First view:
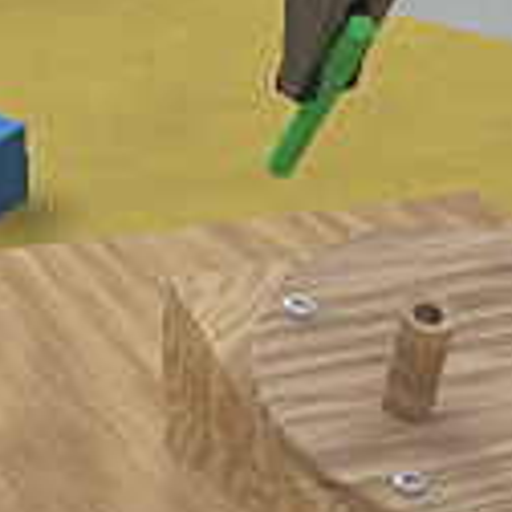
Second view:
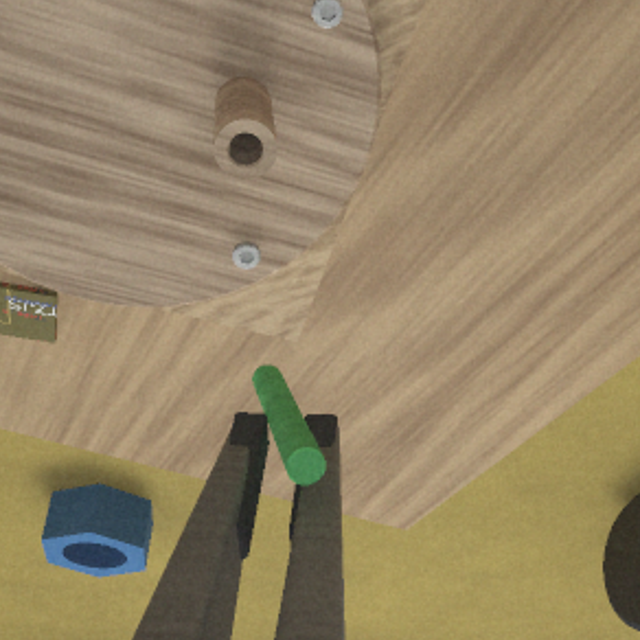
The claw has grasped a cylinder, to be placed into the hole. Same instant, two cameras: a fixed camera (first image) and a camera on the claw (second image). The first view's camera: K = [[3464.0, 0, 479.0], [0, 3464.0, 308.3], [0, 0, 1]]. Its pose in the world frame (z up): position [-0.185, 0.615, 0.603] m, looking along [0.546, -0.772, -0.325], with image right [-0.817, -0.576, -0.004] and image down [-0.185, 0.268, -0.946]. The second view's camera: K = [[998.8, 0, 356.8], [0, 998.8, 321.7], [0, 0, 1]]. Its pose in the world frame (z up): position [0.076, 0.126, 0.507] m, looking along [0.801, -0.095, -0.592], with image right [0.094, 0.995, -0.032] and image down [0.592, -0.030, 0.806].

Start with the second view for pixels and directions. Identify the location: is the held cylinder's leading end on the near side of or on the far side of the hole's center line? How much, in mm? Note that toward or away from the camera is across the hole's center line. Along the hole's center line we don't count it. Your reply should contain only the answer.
far side, 43.4 mm
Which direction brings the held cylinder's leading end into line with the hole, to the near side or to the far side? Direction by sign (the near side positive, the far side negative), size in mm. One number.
43.4
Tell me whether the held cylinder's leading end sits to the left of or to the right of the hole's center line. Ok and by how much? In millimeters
right, 1.3 mm
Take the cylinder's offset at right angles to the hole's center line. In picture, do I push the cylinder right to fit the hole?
No
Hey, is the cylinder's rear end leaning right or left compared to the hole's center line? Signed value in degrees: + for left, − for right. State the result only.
-5.2
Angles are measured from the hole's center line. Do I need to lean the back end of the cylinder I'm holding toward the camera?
No.
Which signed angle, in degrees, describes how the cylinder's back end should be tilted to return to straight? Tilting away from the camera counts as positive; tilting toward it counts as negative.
+19.3°
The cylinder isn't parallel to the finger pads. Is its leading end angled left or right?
left
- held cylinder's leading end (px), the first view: (279, 166)
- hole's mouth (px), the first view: (428, 313)
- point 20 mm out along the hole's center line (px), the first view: (447, 236)
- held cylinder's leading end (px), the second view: (267, 378)
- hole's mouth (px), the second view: (245, 149)
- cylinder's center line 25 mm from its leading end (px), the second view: (283, 415)
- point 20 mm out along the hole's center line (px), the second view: (248, 195)
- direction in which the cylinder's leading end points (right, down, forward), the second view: [-0.20, -0.19, 0.96]
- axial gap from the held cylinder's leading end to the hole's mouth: 8.1 mm
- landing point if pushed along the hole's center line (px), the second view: (265, 355)
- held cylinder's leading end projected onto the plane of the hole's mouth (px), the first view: (273, 197)
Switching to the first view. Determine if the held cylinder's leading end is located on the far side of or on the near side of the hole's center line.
far side
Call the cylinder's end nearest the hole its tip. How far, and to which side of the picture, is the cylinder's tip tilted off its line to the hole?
12.0° to the left
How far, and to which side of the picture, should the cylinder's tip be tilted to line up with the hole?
12.0° to the right
